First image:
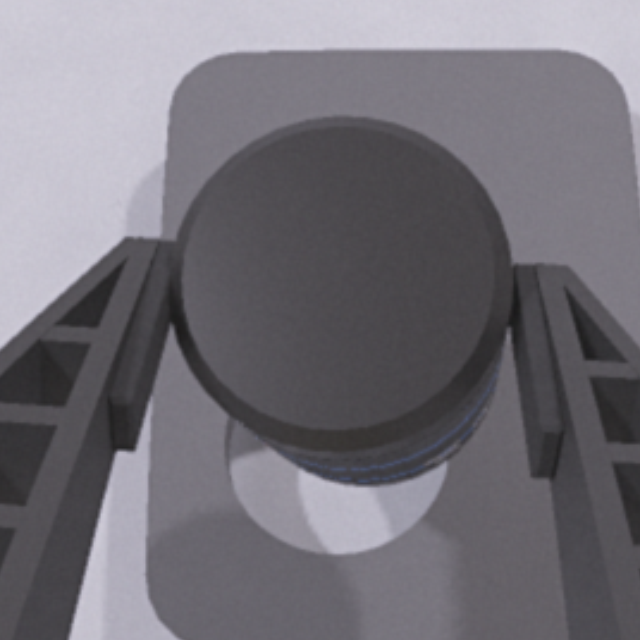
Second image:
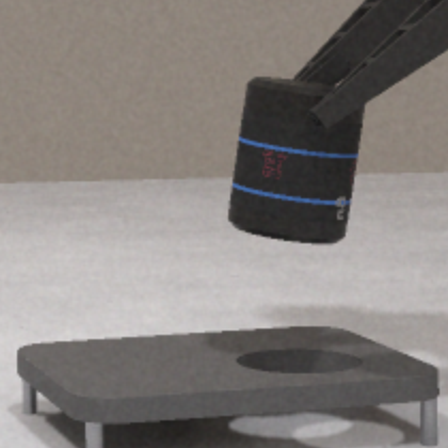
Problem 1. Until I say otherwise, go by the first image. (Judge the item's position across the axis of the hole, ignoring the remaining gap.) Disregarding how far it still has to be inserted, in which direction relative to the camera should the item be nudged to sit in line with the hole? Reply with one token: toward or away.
toward

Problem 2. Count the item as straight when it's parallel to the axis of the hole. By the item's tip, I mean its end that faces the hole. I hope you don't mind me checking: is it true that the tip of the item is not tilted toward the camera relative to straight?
Yes

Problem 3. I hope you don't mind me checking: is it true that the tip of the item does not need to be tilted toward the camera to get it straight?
No

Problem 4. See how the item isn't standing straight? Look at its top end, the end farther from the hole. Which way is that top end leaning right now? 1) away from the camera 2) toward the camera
2

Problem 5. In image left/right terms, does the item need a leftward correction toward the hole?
Yes

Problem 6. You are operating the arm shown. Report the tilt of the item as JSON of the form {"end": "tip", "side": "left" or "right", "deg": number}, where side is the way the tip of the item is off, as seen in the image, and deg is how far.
{"end": "tip", "side": "right", "deg": 4}

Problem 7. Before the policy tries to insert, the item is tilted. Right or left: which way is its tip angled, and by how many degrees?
Right, 4 degrees

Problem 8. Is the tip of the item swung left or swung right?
It's swung right.
